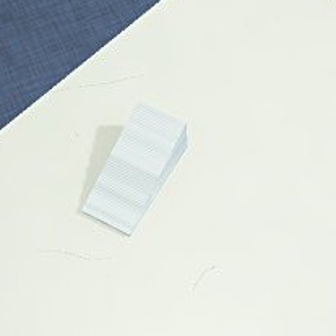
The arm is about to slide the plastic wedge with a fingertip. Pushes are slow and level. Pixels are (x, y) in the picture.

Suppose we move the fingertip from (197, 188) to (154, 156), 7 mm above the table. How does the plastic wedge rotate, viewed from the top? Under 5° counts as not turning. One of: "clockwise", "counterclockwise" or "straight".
counterclockwise

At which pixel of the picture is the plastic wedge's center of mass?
(142, 160)
